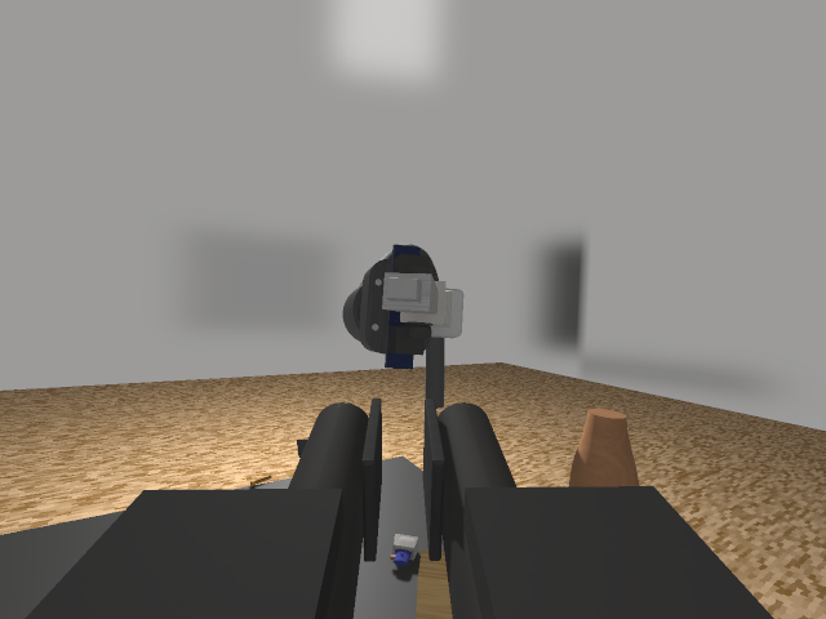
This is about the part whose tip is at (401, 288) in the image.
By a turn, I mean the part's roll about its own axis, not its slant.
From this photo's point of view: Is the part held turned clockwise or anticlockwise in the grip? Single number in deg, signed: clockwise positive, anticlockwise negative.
0

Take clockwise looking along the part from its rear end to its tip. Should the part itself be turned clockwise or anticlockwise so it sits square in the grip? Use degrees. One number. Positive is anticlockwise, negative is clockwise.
0
